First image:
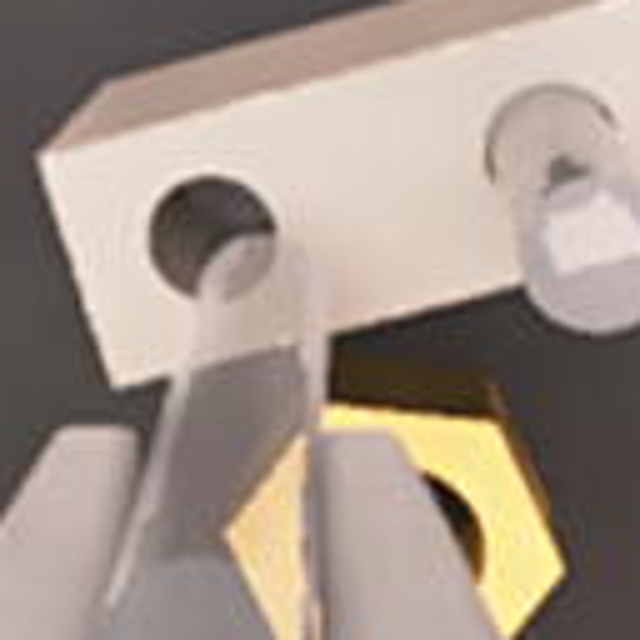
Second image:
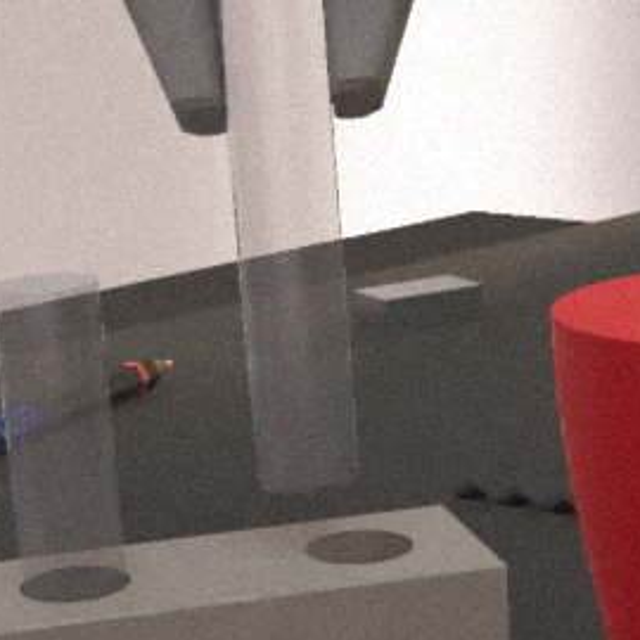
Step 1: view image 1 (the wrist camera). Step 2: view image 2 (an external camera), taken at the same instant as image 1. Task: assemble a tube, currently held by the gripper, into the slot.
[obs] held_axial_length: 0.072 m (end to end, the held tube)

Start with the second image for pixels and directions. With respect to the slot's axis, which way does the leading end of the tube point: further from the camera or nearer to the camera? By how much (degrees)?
Nearer, 0.1 deg
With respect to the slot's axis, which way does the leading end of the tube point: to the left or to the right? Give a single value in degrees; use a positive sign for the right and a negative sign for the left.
+1.3
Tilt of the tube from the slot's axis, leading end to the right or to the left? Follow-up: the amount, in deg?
Right, 1.3 deg
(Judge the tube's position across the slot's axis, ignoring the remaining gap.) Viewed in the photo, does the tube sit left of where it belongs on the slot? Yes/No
Yes
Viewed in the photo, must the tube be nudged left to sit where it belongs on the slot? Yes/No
No
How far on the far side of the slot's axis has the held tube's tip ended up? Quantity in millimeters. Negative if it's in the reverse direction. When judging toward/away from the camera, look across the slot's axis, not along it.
+3.7
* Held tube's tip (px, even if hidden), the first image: [264, 293]
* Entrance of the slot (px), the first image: [212, 239]
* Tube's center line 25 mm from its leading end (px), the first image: [250, 380]
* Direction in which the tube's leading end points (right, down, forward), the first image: [0.02, -0.20, 0.98]
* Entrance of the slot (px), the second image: [359, 546]
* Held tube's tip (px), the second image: [309, 481]
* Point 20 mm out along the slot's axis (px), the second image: [351, 401]
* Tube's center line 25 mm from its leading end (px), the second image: [293, 296]
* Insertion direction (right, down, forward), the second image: [0.08, 0.93, 0.36]
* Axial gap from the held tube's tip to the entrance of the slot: 8.5 mm
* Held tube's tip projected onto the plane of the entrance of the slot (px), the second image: [312, 540]
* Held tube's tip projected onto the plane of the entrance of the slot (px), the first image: [270, 269]
